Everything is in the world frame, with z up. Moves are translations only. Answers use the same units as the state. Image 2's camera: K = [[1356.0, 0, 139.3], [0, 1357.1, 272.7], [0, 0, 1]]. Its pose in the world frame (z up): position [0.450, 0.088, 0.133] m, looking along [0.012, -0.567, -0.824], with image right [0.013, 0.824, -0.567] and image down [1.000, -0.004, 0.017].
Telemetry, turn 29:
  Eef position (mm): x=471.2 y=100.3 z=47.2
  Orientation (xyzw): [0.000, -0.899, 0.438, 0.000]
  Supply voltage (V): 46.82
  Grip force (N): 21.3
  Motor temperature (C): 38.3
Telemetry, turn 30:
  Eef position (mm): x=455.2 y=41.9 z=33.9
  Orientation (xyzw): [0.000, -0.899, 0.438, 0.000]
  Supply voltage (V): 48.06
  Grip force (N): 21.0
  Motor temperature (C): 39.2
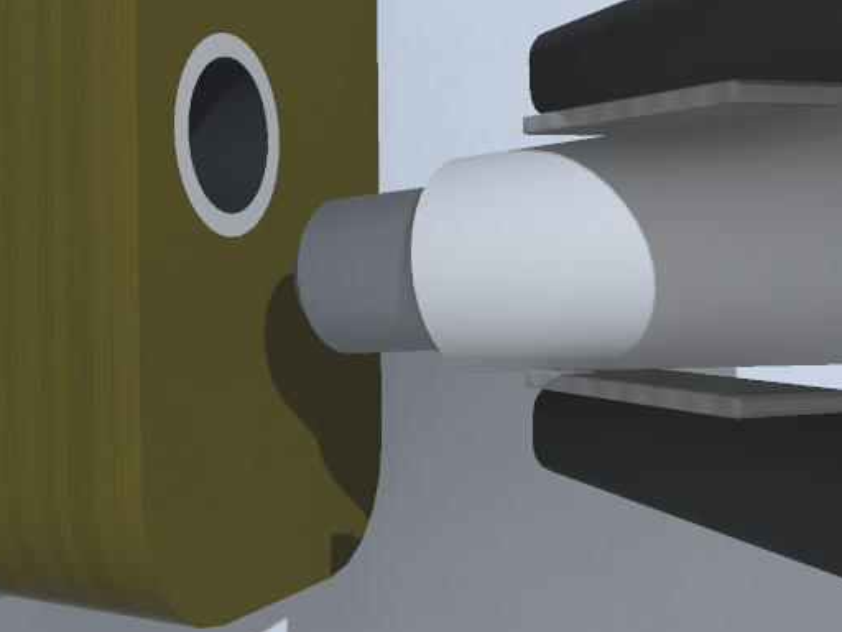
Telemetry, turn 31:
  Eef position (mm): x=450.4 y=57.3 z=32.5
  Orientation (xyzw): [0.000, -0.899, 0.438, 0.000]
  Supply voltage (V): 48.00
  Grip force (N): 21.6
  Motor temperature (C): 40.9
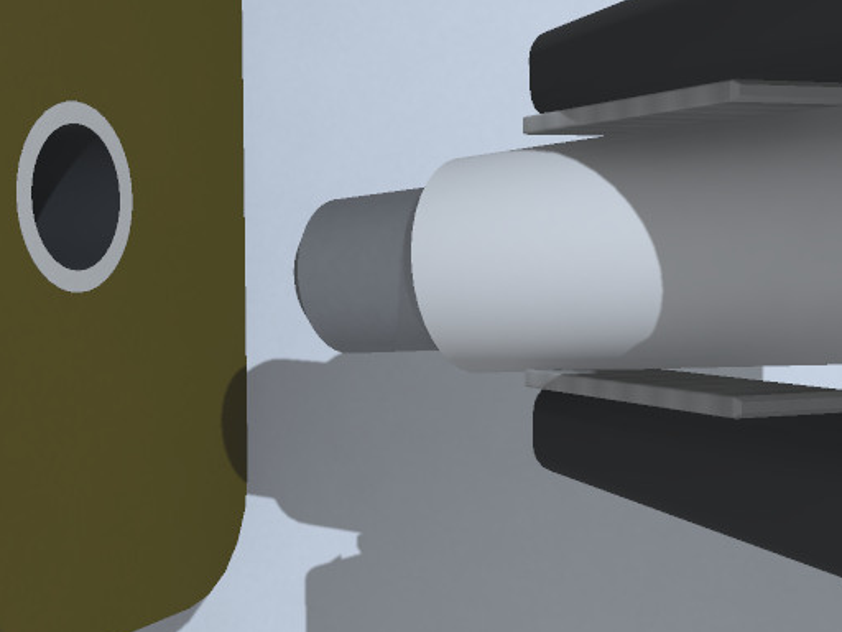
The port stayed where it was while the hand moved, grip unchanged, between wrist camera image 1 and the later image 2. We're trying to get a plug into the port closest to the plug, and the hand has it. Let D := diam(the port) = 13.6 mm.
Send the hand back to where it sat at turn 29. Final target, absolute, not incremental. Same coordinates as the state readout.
x=471.2 y=100.3 z=47.2

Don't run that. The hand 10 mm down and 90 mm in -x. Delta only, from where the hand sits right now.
x=-90.0 y=0.0 z=-10.0

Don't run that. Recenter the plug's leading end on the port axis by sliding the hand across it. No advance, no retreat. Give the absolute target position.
x=442.9 y=57.3 z=36.6
